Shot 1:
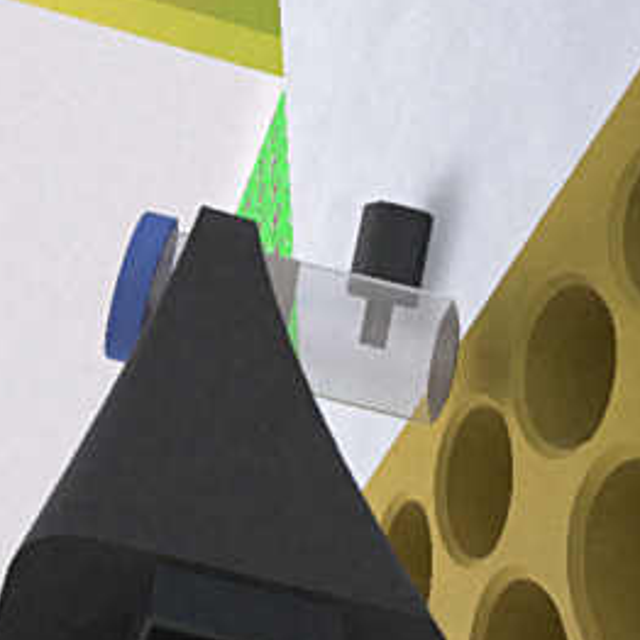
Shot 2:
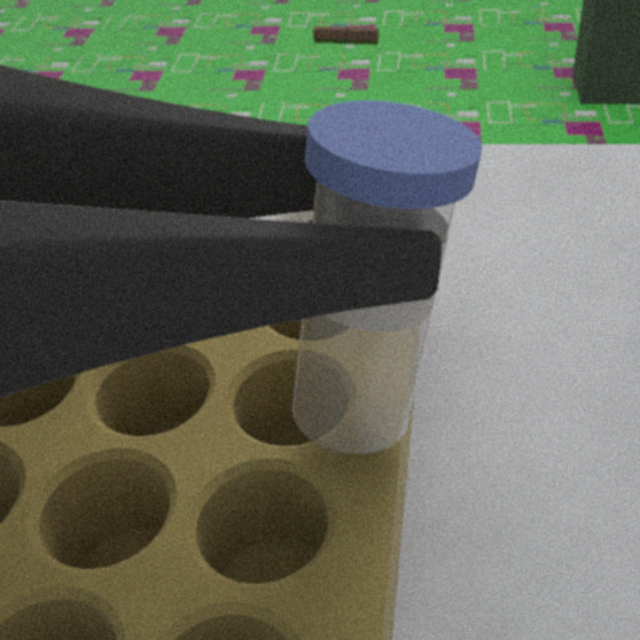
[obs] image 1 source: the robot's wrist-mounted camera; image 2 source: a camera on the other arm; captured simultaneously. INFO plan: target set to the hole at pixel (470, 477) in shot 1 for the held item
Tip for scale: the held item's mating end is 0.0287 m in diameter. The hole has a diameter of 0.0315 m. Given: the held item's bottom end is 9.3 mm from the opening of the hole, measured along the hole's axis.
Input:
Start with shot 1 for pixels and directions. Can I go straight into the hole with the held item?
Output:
Not yet. Tilt the held item's rear end 12° nearer to the camera, pivoting on its leading end. Move the held item 22.8 mm toward the bottom of the picture and 1.9 mm nearer to the camera. Then guide it straight in.
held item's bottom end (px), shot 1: (443, 361)
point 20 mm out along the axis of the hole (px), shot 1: (385, 458)
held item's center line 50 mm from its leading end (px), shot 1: (230, 308)
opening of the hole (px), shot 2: (290, 395)
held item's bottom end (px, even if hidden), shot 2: (349, 415)
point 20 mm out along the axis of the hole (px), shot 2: (282, 342)
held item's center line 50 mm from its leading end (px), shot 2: (378, 241)
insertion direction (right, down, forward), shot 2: [0.04, 0.73, 0.68]
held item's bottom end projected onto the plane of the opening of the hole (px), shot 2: (351, 439)
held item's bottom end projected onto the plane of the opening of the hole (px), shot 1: (480, 369)
